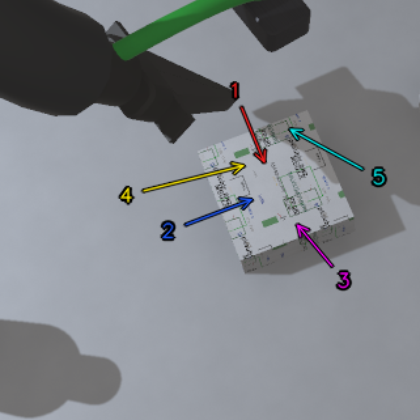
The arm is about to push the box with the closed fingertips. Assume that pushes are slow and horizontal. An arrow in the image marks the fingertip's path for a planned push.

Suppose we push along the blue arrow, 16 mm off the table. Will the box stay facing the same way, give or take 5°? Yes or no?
Yes
